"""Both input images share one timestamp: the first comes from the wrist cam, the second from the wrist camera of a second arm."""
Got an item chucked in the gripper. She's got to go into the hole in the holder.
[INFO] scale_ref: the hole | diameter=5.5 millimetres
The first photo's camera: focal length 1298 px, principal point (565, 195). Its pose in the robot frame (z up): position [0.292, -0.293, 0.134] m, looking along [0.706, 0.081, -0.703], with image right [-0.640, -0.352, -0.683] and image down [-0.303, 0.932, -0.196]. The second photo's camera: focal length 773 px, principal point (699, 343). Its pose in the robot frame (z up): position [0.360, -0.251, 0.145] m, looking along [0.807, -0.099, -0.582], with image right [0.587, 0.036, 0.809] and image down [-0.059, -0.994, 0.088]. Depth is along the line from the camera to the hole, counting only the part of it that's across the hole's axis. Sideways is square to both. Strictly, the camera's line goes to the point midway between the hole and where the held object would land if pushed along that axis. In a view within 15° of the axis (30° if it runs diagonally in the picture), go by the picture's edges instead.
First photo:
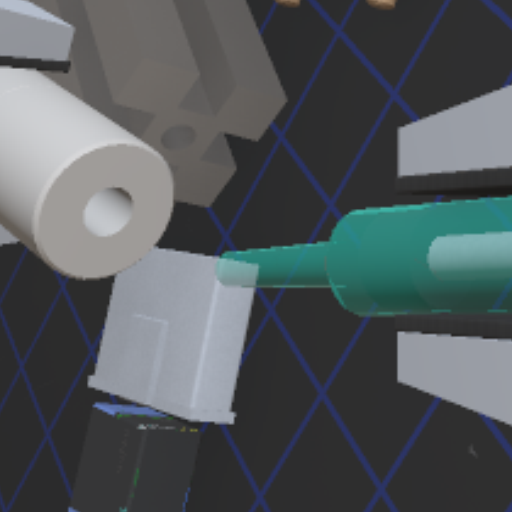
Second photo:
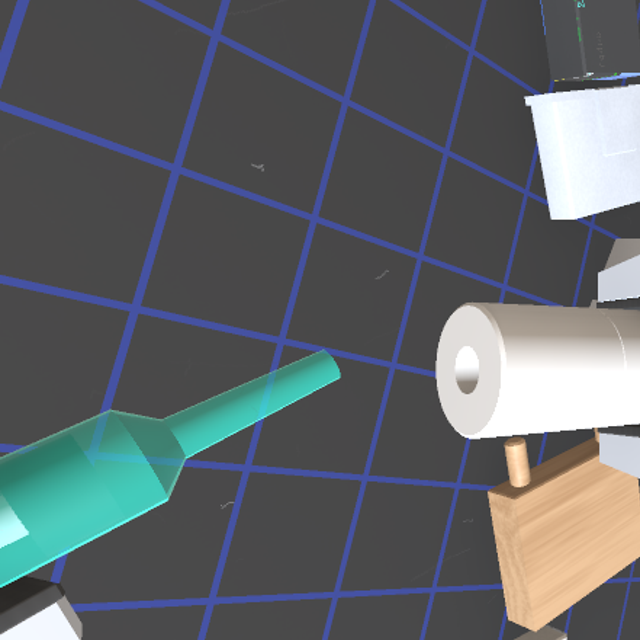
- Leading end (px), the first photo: (229, 269)
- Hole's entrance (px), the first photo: (108, 211)
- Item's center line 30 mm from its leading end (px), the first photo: (456, 257)
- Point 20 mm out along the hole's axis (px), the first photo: (217, 294)
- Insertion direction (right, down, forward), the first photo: [-0.72, -0.38, 0.59]
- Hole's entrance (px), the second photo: (466, 370)
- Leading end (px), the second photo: (331, 364)
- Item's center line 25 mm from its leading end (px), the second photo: (65, 491)
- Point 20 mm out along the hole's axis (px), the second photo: (276, 374)
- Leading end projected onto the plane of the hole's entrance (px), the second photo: (438, 362)
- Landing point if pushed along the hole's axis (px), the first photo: (163, 221)

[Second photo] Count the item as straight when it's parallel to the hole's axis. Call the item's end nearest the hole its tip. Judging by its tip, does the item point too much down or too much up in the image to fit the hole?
up

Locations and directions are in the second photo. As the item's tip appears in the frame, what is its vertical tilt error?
Tip tilted up

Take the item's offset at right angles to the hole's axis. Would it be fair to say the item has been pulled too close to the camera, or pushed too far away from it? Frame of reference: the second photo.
pushed

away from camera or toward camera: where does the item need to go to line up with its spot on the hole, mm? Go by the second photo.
toward camera, 6.7 mm

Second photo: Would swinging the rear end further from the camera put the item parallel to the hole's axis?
No

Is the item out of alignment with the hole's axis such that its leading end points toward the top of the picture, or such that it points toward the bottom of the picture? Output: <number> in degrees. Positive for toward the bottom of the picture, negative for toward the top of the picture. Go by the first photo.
24
